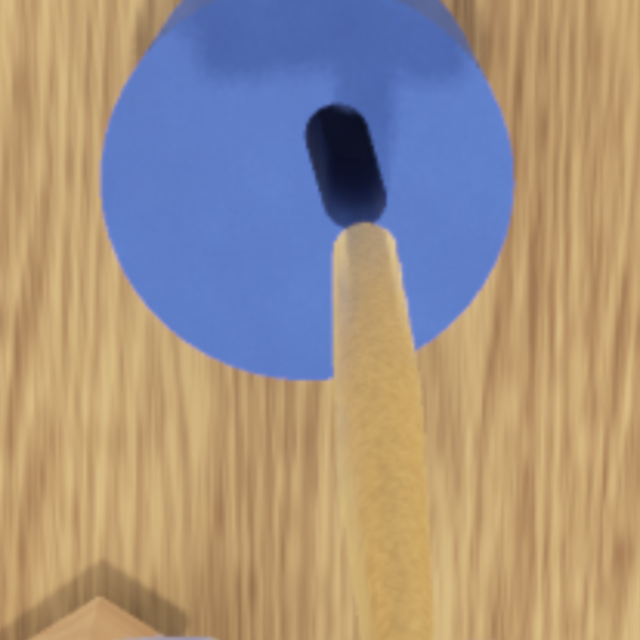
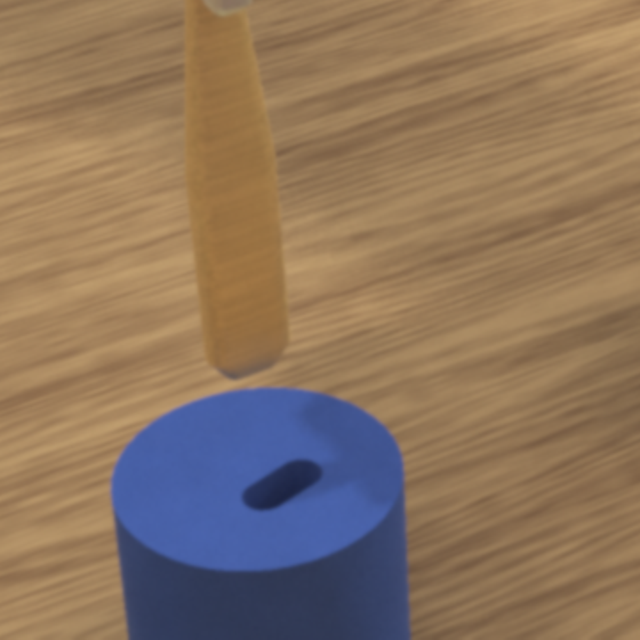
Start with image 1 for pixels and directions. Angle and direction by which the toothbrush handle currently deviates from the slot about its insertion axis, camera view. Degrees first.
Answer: 16.1° clockwise

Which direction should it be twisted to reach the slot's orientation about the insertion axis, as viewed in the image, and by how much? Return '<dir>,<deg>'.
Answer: counterclockwise,16.1

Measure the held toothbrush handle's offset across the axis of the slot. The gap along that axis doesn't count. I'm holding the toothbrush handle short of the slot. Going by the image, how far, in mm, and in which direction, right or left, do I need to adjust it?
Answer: 1.5 mm, left

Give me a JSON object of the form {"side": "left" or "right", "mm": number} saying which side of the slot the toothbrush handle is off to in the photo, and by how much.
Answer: {"side": "right", "mm": 1.5}

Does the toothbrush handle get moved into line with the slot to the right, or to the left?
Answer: left

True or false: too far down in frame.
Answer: True

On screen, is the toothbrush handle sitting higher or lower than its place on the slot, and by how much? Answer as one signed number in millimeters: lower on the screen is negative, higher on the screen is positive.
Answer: -4.8 mm

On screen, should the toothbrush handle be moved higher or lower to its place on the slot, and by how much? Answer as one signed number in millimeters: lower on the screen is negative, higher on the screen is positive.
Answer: +4.8 mm
